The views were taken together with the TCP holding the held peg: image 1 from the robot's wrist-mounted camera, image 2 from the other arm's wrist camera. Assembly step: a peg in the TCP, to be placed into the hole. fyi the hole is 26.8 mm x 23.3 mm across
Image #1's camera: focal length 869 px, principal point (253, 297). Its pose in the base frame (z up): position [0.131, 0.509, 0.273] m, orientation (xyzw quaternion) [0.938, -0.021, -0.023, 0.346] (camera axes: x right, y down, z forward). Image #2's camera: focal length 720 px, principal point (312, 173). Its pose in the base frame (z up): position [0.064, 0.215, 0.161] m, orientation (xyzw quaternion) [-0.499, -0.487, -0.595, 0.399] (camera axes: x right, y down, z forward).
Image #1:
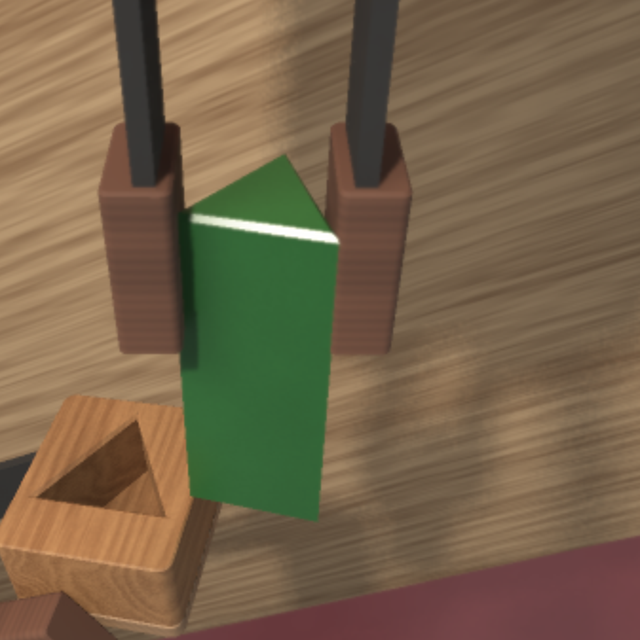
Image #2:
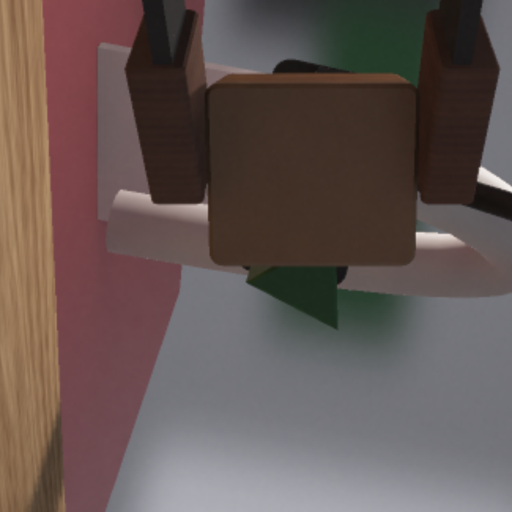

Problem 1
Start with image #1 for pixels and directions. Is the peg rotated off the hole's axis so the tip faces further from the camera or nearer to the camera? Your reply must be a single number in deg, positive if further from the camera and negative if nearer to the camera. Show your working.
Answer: If it were straight, the peg would be seen about 38° from end-on
It's seen about 38° from end-on
Its rear end leans 38 - 38 = 0°
Answer: 0

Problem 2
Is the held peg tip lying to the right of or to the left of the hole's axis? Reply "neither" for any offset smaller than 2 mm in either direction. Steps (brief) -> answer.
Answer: Tip at (261, 481), hole at (112, 473)
Gap along the axis ≈ 2.0 mm
Pushed straight in, it lands at (262, 488)
Its miss has a component of 145.1 px to the right
Scale that way ≈ 5.1 px/mm
Offset = 145.1 / 5.1 = 28.5 mm
Answer: Right

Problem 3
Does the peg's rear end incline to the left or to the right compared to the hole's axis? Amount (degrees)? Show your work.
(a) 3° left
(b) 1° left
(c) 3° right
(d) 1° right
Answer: Tip at (261, 481)
50 mm back along its center line: (263, 281)
If it were straight, that would be at (246, 279)
The difference has a component of 16.7 px to the right
At about 6.37 px/mm, that's 16.7 / 6.37 = 2.6 mm
Its rear end leans asin(2.6 / 50) = 3° that way, so its tip points to the left
Answer: c

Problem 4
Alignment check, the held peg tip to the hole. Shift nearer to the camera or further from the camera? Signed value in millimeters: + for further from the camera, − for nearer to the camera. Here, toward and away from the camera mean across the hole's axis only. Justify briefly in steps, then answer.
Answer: Tip at (261, 481), hole at (112, 473)
Gap along the axis ≈ 2.0 mm
Pushed straight in, it lands at (262, 488)
Its miss has a component of 42.2 px nearer to the camera
Scale that way ≈ 4.0 px/mm
Offset = 42.2 / 4.0 = 10.6 mm
Answer: 10.6
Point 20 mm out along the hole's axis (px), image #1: (95, 404)
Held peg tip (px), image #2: (306, 281)
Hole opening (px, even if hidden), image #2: (312, 154)
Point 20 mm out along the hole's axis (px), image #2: (312, 139)
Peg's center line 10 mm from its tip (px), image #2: (306, 269)
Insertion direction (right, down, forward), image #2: [0.00, 0.21, -0.98]
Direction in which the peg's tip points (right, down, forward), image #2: [0.00, 0.15, -0.99]
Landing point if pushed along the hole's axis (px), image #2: (306, 285)

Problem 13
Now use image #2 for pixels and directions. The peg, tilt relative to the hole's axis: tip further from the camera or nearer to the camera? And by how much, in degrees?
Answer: Nearer, 3°

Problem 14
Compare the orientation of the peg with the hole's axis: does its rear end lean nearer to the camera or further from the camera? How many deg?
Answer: Further, 3°
